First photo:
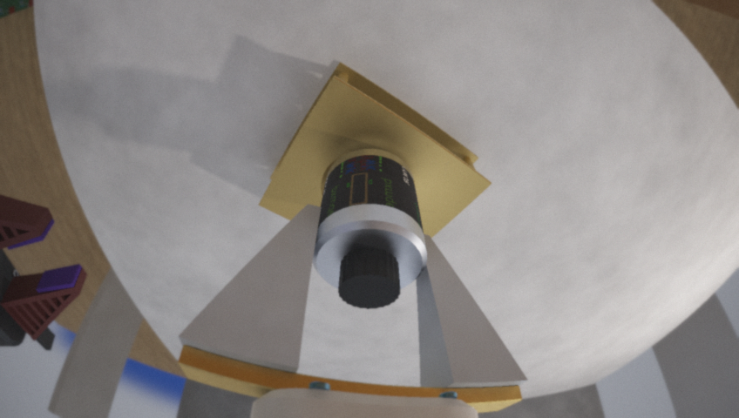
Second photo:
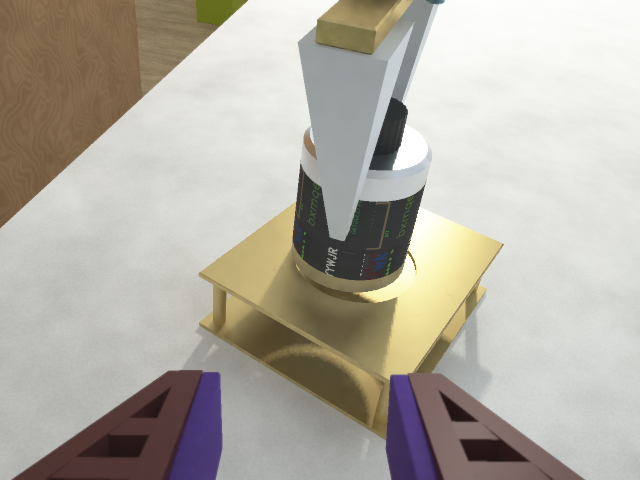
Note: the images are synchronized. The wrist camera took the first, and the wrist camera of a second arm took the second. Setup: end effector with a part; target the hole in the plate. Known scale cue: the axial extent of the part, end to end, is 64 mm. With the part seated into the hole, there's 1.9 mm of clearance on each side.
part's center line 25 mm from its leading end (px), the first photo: (369, 218)
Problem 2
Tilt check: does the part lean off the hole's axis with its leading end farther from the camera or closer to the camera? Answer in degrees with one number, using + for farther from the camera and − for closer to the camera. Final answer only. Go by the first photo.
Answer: 0
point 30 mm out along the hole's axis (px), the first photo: (367, 231)
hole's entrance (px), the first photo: (367, 189)
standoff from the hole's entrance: 0.1 mm
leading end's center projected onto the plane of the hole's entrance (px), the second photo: (347, 257)
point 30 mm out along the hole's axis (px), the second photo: (367, 195)
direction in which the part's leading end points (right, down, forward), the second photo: [-0.10, 0.79, 0.61]
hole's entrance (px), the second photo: (355, 259)
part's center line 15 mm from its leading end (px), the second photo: (352, 226)
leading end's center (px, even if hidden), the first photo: (369, 184)
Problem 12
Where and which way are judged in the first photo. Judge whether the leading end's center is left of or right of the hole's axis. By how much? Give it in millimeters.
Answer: 1.0 mm right
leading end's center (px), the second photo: (347, 257)
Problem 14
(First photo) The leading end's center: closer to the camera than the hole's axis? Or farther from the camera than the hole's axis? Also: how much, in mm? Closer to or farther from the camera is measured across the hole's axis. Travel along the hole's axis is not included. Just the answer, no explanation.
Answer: 3.2 mm closer
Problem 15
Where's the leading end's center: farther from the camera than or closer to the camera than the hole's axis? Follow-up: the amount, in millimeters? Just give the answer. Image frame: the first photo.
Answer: 3.2 mm closer
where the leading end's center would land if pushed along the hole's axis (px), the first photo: (369, 184)
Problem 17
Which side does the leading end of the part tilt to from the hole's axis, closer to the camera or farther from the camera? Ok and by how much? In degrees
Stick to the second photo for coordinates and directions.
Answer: 0 degrees
